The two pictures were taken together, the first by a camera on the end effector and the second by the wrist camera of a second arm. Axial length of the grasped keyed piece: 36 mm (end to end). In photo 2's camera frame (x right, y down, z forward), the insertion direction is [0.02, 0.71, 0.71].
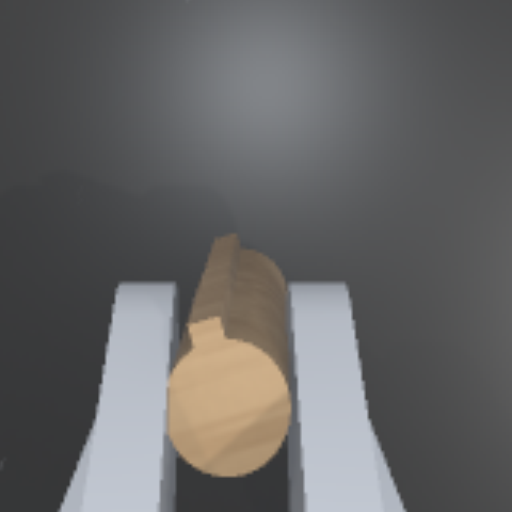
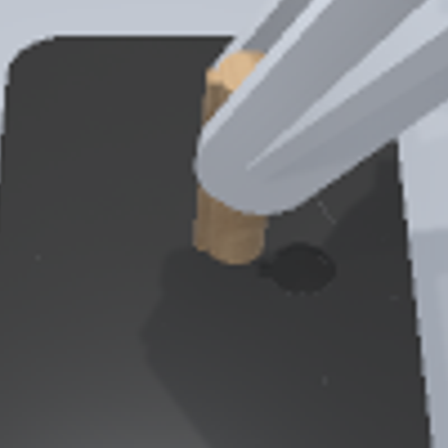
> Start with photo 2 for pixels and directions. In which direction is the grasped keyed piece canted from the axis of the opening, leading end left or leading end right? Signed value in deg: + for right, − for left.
-2

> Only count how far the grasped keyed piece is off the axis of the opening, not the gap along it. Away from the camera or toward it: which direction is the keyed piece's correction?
Toward the camera.

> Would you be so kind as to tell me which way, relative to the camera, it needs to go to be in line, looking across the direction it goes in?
Toward the camera

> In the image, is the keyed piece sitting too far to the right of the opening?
No

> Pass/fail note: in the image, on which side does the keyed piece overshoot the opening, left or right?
Left

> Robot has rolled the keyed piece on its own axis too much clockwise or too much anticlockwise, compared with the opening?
anticlockwise

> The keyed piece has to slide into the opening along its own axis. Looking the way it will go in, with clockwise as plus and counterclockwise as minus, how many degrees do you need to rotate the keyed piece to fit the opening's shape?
+9°

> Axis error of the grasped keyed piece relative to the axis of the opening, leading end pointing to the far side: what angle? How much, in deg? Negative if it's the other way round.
2
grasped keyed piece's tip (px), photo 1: (242, 296)
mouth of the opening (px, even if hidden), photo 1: (214, 408)
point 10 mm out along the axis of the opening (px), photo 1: (211, 437)
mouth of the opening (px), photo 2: (301, 268)
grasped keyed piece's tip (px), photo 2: (234, 241)
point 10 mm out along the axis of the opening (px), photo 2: (304, 223)
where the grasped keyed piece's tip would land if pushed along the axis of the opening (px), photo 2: (234, 247)
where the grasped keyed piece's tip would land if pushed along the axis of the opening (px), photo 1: (242, 293)

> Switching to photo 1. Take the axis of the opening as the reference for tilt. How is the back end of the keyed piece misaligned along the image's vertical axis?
Tilted down

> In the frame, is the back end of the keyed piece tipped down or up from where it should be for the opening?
down

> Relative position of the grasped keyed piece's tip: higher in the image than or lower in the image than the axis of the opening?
higher

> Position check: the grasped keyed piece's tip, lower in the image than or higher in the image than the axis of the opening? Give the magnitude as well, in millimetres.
higher, 10.6 mm
